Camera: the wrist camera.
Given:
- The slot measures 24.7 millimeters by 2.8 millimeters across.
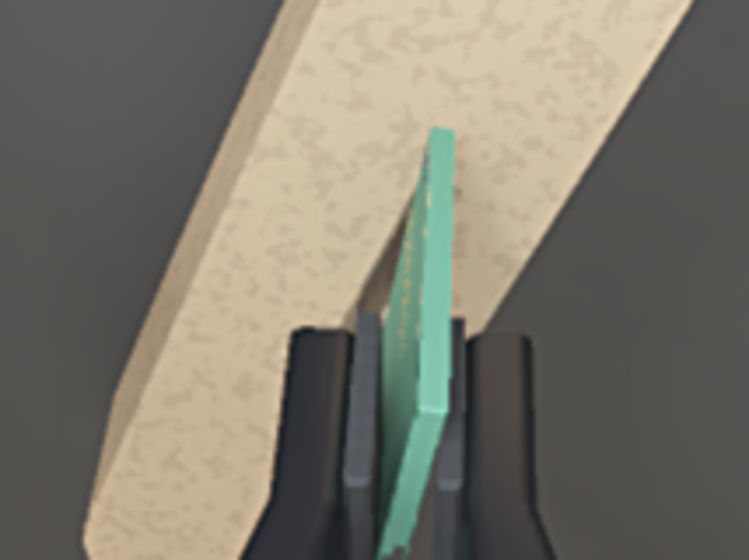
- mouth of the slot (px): (386, 282)
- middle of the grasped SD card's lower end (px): (417, 231)
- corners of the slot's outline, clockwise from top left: (425, 183), (454, 193), (351, 371), (324, 363)
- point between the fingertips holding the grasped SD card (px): (410, 382)
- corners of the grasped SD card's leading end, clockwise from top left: (430, 123), (455, 127), (406, 327), (384, 324)
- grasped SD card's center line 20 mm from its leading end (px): (409, 397)
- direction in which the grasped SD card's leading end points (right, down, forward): [0.02, -0.64, 0.77]
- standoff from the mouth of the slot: 0.1 mm
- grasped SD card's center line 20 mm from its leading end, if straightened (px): (409, 397)
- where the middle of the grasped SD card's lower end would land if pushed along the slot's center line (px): (417, 230)
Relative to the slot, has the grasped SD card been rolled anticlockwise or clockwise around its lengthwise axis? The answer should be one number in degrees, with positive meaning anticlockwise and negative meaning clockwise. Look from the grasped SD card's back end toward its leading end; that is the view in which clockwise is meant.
13
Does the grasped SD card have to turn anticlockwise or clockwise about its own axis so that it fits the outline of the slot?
clockwise
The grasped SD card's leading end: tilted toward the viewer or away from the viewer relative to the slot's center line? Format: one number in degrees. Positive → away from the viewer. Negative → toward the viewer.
0
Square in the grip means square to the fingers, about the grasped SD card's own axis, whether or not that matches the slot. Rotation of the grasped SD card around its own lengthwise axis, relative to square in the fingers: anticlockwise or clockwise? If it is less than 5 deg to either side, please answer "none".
clockwise
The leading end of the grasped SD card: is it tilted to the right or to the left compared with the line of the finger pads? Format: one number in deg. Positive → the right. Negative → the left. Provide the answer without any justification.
0
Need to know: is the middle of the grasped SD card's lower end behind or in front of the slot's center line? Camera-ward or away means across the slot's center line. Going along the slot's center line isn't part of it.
in front
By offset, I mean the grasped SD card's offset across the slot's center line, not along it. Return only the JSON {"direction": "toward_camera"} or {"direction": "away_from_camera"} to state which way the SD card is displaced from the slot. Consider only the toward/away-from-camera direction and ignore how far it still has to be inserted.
{"direction": "toward_camera"}
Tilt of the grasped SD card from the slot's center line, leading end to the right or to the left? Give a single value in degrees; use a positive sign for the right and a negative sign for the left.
0
